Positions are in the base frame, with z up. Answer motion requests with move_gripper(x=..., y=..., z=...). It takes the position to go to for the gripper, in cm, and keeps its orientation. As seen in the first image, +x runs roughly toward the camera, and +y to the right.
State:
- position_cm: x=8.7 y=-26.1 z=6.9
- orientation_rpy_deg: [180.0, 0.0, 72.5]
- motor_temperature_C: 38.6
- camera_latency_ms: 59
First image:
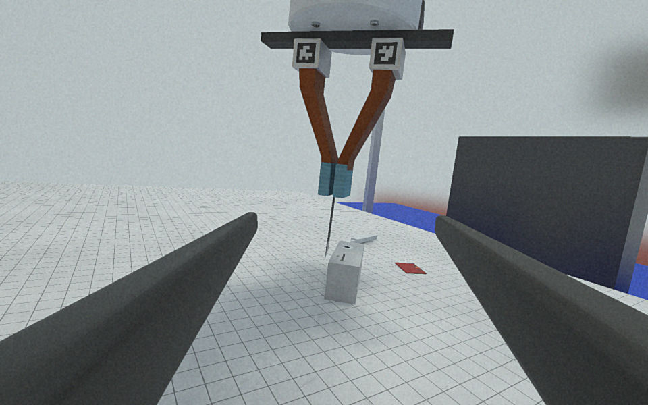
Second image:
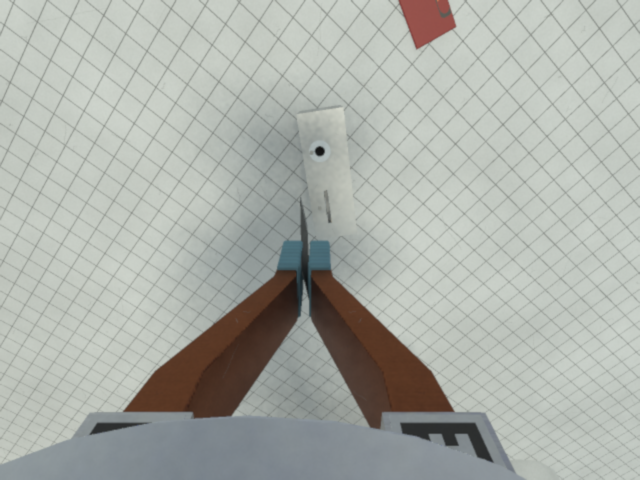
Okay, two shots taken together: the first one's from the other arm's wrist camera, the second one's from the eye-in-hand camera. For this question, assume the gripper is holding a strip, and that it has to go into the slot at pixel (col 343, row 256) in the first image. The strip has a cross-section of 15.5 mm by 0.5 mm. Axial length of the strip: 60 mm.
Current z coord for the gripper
6.9 cm
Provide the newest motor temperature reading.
38.6 C
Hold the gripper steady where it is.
move_gripper(x=8.7, y=-26.1, z=6.9)
